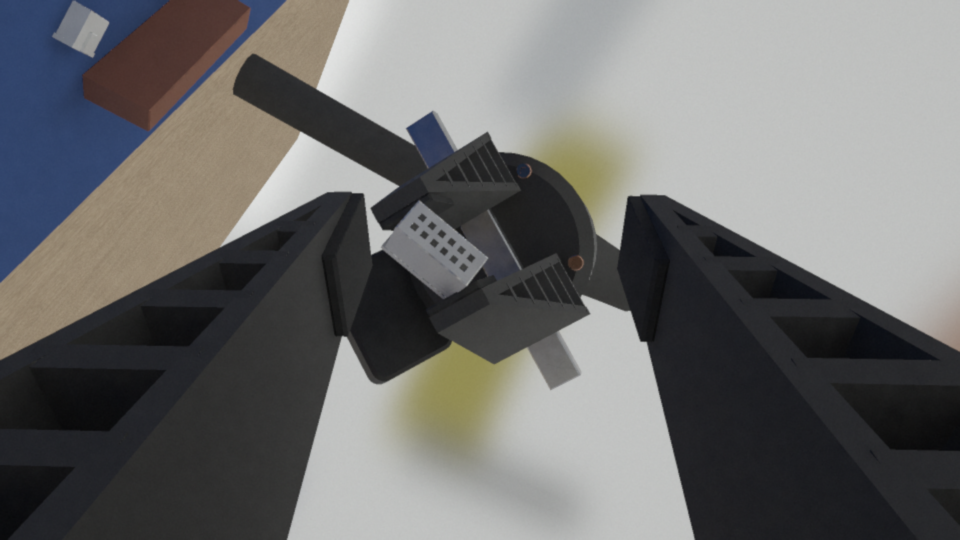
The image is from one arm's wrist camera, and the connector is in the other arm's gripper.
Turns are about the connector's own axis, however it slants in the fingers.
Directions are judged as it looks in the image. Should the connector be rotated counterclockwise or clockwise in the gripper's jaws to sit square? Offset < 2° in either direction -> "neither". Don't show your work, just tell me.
Clockwise
